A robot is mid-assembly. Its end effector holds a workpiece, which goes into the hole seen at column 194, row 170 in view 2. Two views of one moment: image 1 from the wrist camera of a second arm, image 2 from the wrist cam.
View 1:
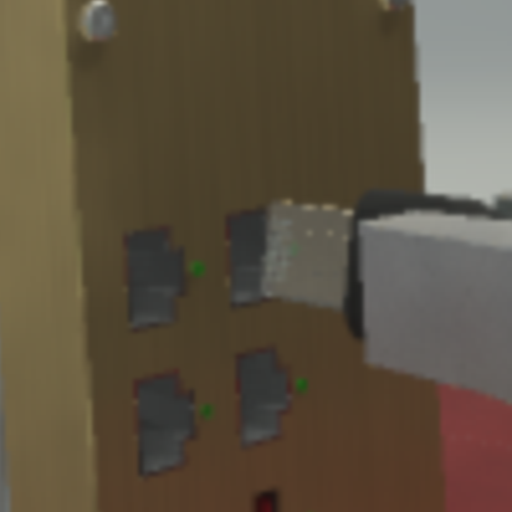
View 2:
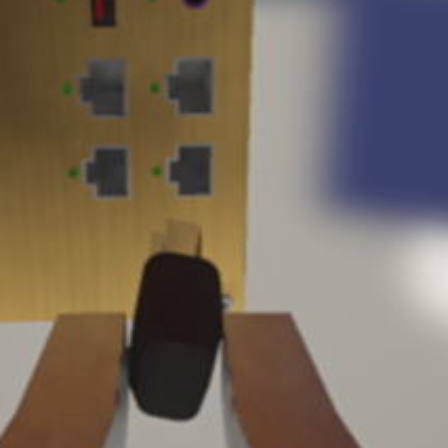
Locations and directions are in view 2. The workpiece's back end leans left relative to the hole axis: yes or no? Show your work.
Leading end at [178, 247]
30 mm back along its center line: [173, 370]
If it were straight, that would be at [186, 377]
The difference has a component of 12.4 px left
At about 7.15 px/mm, that's 12.4 / 7.15 = 1.7 mm
Its back end leans asin(1.7 / 30) = 3° that way, so its leading end points right
Answer: yes
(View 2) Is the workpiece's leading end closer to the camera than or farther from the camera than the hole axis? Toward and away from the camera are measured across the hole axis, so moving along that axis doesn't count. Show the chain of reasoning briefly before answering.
View 2: leading end at [178, 247], hole at [194, 170]
View 1: leading end at [281, 248], hole at [149, 278]
Let g be the gap along the axis, d the offset away from view 2's camera, and s the offset to the right in view 2
s ≈ -4.9 mm
In view 2 it looks 13.7 mm out along the axis: 0.47 g + 0.88 d + 0.04 s = 13.7
In view 1 it looks 15.8 mm out along the axis: 0.67 g - 0.26 d - 0.7 s = 15.8
Solving: g = 20.4 mm, d = 4.9 mm
Answer: farther
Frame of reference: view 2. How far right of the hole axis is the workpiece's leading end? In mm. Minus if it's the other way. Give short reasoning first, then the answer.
Leading end at [178, 247], hole at [194, 170]
Gap along the axis ≈ 20.4 mm
Pushed straight in, it lands at [174, 192]
Its miss has a component of 22.2 px left
Scale that way ≈ 4.49 px/mm
Offset = 22.2 / 4.49 = 4.9 mm
Answer: -4.9
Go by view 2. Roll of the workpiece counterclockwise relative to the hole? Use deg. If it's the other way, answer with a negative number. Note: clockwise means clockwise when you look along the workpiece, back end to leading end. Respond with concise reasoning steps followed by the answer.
Across its leading end, its midline runs from [155, 243] to [200, 251]
Matched to the hole, that would run from [155, 246] to [201, 247]
So it's rolled about 11° clockwise
Answer: -11
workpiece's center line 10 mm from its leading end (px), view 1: [345, 259]
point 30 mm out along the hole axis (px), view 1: [315, 304]
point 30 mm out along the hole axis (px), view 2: [206, 254]
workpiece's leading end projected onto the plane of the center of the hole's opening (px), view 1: [172, 235]
